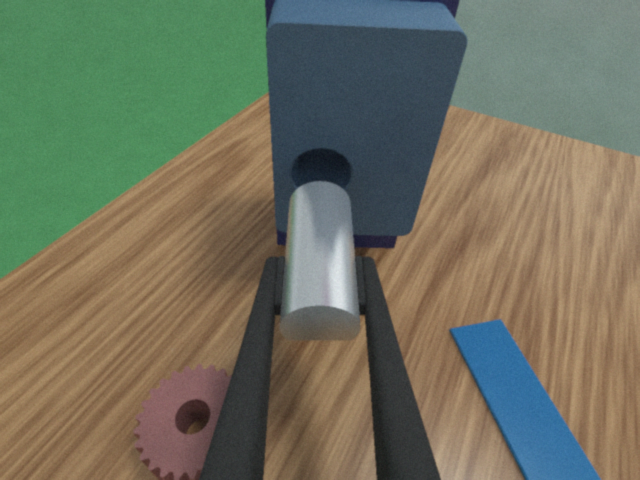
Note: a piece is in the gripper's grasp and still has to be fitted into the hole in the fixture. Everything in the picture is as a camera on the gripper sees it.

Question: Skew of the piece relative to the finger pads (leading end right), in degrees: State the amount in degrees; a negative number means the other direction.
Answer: 0
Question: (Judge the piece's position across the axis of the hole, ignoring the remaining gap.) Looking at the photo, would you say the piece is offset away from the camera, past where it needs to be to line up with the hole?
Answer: Yes
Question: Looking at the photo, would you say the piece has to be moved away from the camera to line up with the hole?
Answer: No
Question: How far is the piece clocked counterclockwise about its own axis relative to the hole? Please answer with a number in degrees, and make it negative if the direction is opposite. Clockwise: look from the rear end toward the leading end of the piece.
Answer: 2
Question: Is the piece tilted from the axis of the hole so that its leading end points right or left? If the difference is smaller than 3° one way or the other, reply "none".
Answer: none
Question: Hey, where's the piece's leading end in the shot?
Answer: [320, 205]
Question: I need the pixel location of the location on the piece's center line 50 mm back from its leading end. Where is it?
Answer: [320, 302]
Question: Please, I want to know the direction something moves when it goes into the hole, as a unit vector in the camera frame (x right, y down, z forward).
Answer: [0.00, -0.72, 0.69]
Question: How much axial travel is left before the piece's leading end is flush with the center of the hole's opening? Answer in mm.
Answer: 15.1 mm
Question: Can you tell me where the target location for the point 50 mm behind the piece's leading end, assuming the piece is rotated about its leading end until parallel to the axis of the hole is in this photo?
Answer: [320, 302]
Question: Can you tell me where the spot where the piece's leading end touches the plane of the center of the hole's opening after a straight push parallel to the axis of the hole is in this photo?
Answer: [320, 183]
